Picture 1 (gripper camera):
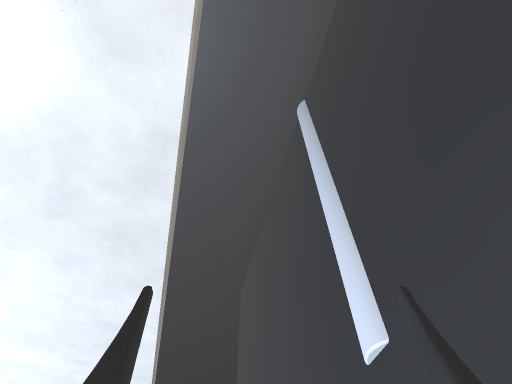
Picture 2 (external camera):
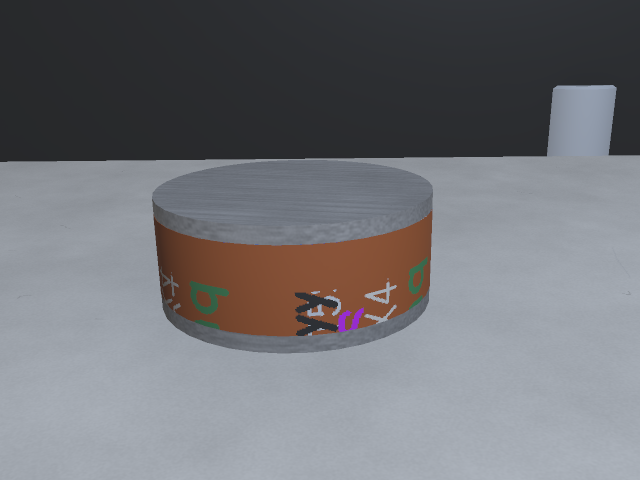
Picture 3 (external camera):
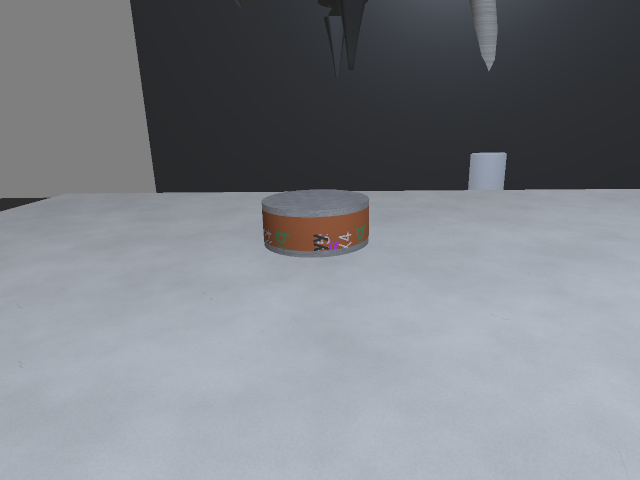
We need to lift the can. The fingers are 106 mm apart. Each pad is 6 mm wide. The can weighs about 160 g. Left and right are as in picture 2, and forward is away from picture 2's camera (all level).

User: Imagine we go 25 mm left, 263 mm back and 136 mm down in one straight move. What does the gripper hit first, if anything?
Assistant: The can
